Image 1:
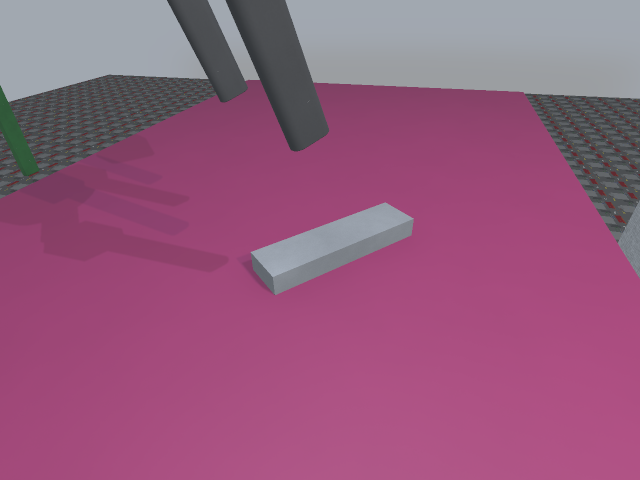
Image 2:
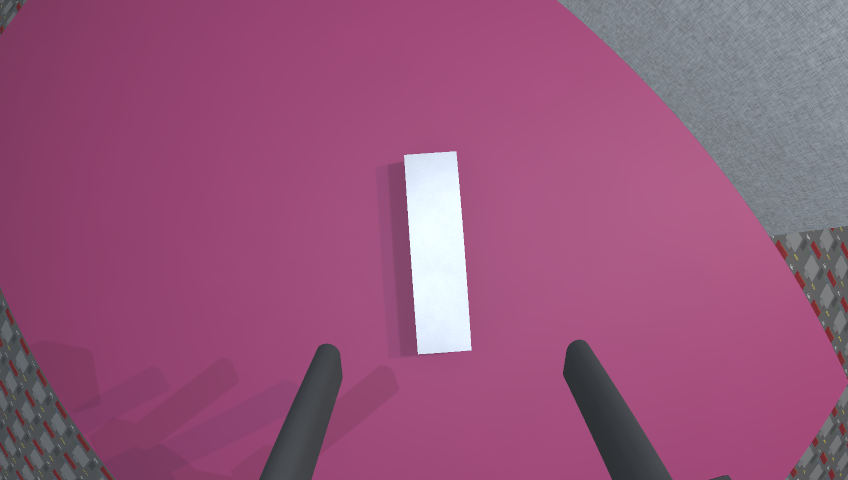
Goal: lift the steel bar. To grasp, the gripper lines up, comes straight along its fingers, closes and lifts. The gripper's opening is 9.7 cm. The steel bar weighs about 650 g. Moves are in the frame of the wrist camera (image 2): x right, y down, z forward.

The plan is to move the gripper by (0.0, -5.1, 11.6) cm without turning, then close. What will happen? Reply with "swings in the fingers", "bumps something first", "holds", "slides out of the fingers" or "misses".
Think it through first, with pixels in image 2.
Open fingertips: (372, 244) and (513, 243)
Their height above the table: 1.1 cm
Way in: clear.
The fingers overlap it by 1.0 cm from their tips.
Width at the pads: 3.6 cm
Once gripped, the pads press on it head-on.
Weight: about 650 g
Center of mass: (437, 252)
The pads can hold that.
Answer: holds

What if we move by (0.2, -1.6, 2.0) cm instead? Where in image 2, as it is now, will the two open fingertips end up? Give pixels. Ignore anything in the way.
(353, 319) and (556, 316)

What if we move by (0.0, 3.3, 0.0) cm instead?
(345, 433) and (558, 428)

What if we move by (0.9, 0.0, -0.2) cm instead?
(361, 366) and (584, 360)

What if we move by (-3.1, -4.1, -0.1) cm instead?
(268, 269) and (497, 269)

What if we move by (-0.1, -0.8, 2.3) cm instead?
(348, 336) and (548, 333)

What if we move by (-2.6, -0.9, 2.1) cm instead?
(296, 333) and (498, 334)

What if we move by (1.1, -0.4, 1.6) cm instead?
(370, 347) and (575, 342)

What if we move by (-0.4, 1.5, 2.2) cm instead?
(342, 381) and (540, 379)
